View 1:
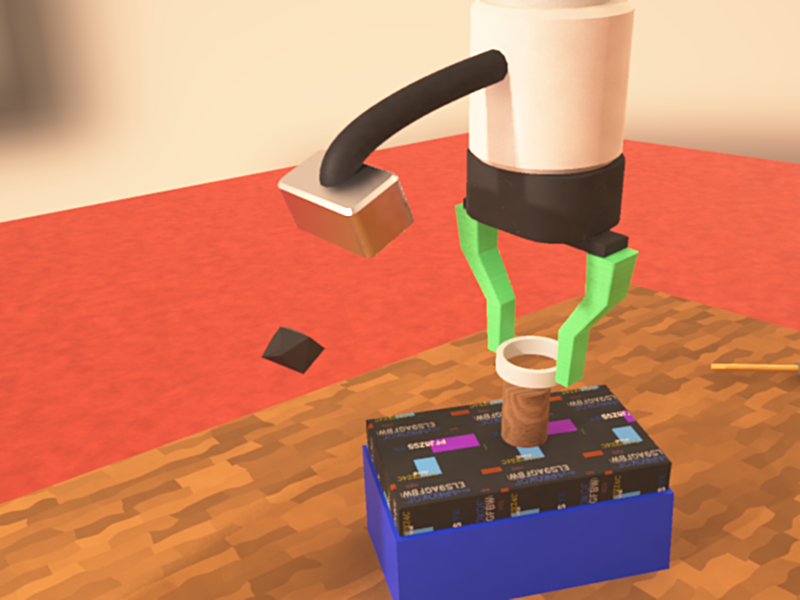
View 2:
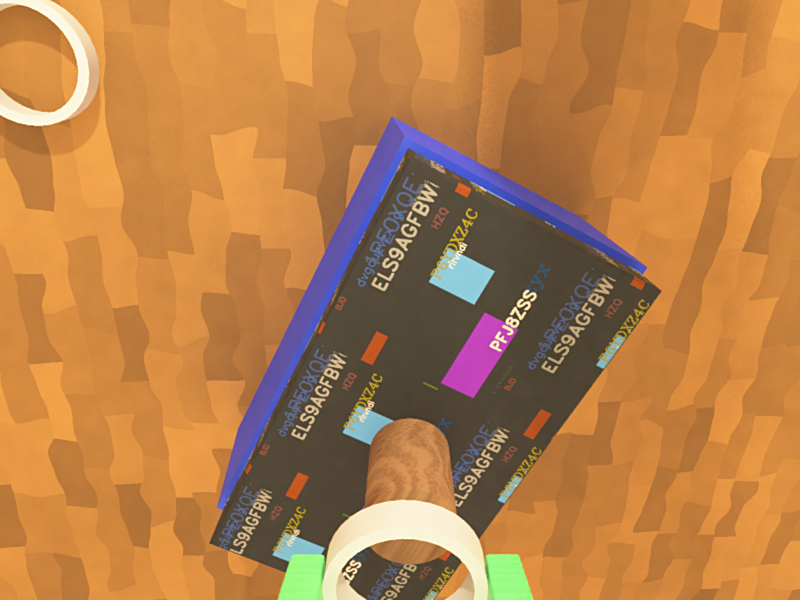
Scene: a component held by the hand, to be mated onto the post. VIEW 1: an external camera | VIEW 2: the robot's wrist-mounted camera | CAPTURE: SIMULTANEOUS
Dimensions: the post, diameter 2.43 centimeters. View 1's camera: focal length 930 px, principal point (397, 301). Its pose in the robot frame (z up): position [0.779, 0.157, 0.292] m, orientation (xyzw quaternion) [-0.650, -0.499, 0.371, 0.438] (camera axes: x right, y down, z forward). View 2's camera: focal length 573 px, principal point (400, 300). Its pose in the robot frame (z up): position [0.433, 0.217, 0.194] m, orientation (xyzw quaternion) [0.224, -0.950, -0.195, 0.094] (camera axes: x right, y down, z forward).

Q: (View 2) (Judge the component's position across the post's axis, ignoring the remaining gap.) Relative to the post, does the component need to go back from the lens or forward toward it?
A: Forward toward the lens, 2.8 mm.

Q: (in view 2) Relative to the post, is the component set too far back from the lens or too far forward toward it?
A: Too far back from the lens, 2.8 mm.
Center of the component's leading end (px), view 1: (533, 369)
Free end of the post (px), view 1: (526, 383)
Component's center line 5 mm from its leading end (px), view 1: (533, 360)
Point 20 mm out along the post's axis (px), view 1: (528, 349)
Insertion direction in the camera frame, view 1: [0.02, 0.90, 0.44]
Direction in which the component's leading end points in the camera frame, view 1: [0.02, 0.90, 0.44]
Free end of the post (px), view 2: (410, 528)
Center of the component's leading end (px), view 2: (405, 561)
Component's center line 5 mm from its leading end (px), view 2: (405, 578)
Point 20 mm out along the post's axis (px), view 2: (411, 594)
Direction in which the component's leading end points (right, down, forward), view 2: [0.01, -0.37, 0.93]
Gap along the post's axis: 8.2 mm
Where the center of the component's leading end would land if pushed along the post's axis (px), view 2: (405, 536)
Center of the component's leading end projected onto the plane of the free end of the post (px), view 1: (532, 382)
